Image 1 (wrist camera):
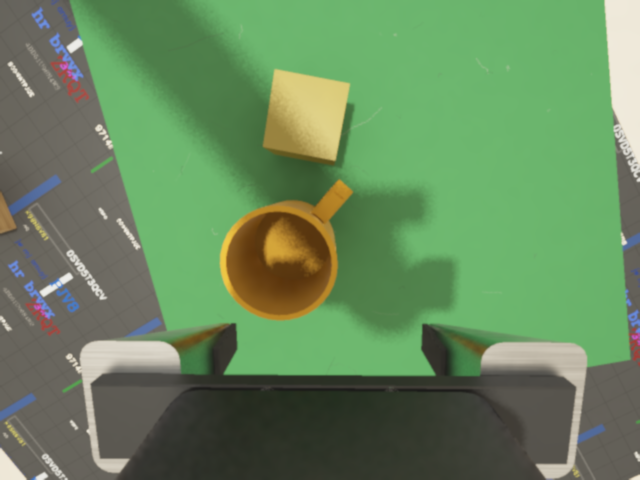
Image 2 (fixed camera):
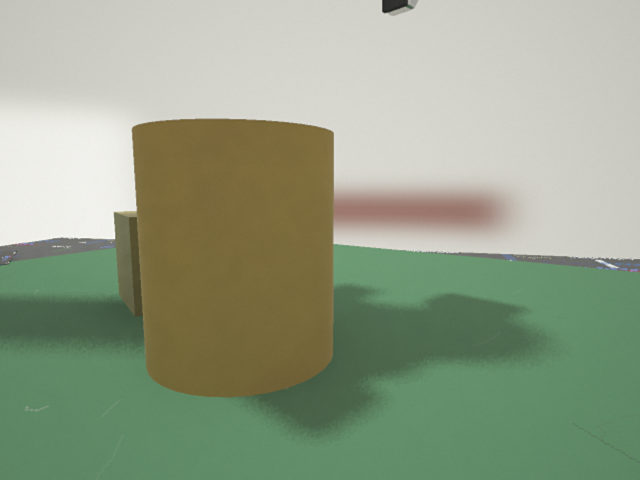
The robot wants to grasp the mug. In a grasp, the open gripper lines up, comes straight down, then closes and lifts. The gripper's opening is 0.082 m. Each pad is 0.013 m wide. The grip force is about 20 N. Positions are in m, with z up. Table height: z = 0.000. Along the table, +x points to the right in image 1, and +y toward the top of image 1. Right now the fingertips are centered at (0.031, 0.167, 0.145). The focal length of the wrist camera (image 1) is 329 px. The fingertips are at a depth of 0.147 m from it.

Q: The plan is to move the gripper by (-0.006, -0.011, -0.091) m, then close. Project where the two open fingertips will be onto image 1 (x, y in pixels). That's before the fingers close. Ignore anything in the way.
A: (263, 294) and (376, 294)

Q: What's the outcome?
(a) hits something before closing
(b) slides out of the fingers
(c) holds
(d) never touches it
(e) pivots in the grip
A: a
